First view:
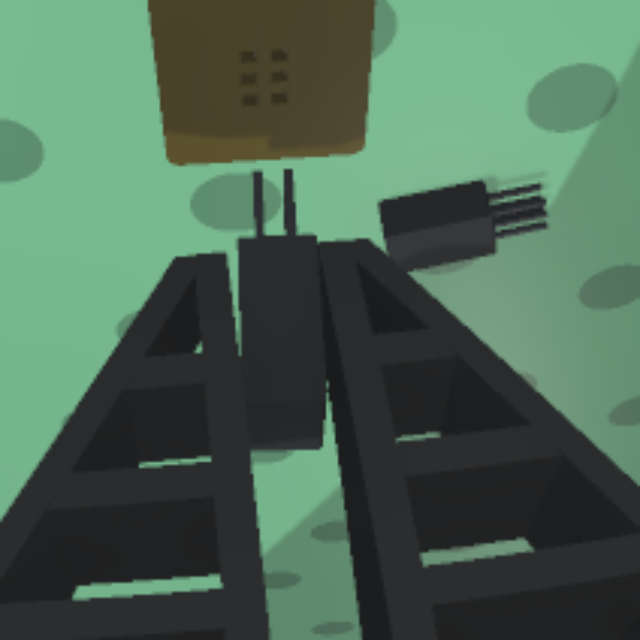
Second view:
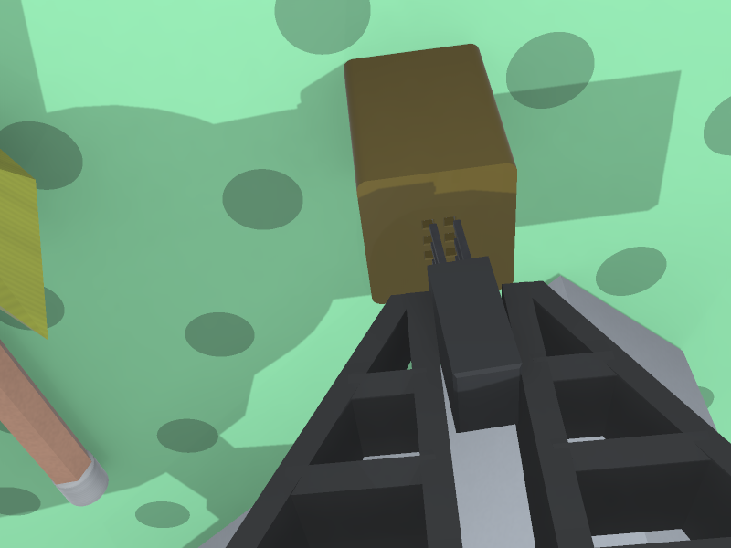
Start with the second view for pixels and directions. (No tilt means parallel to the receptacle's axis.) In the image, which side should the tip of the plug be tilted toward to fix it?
Right

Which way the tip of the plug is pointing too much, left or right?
It points too much to the left.

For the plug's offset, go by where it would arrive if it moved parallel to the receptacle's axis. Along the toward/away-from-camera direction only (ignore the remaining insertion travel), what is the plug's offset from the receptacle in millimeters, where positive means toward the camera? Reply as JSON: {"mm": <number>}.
{"mm": 6.3}

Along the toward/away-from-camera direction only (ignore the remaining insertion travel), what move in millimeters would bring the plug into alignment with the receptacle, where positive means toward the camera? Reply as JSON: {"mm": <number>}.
{"mm": -6.3}

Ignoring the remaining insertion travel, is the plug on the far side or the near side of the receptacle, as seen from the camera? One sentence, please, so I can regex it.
It is on the near side.

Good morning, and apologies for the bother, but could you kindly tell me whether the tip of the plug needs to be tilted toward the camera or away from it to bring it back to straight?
Toward

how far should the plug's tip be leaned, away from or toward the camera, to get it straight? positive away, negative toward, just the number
-2.4°
